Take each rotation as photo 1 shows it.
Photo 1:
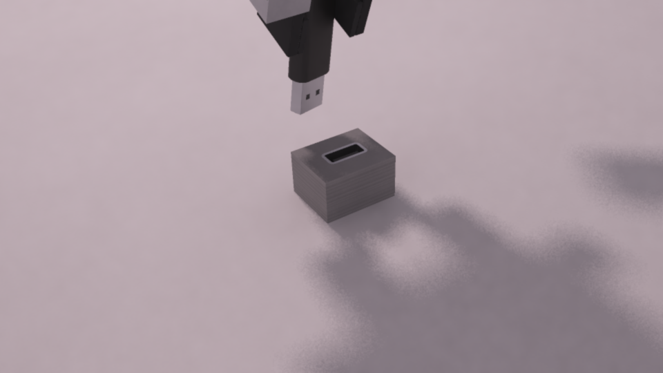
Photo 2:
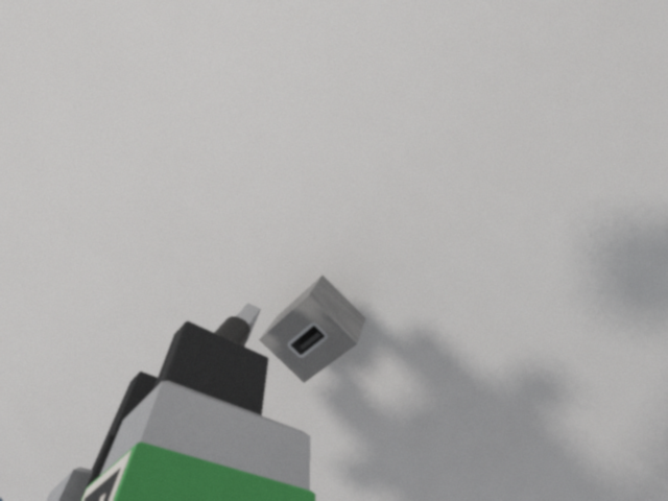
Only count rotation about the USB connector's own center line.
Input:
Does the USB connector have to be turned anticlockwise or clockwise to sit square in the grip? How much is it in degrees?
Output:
Clockwise, 21 deg
